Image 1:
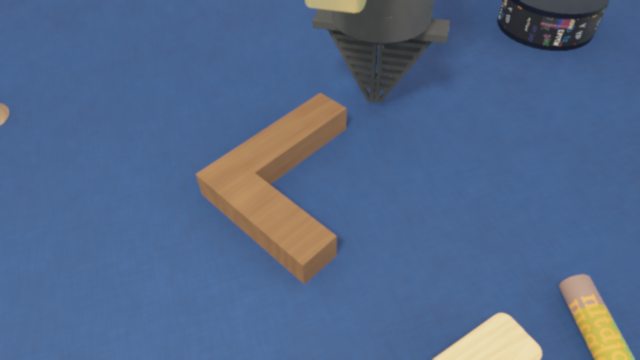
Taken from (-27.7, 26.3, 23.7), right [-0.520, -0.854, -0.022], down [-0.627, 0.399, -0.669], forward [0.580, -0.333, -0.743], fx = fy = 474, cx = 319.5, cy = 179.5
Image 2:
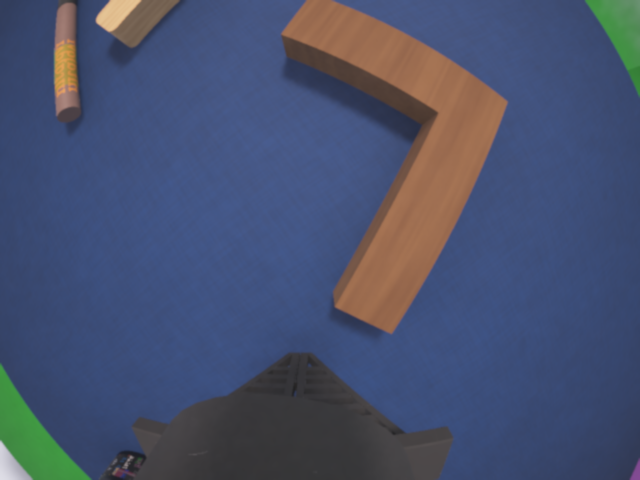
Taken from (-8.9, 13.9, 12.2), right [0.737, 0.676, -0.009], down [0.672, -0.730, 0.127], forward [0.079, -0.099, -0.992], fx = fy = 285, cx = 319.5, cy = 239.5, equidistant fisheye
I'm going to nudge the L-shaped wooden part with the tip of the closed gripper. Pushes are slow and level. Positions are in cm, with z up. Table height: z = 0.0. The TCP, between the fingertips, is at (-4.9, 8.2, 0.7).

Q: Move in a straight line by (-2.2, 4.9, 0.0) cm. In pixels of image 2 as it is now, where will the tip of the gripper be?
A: (338, 247)

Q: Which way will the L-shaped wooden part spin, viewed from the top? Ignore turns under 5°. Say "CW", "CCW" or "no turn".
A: no turn
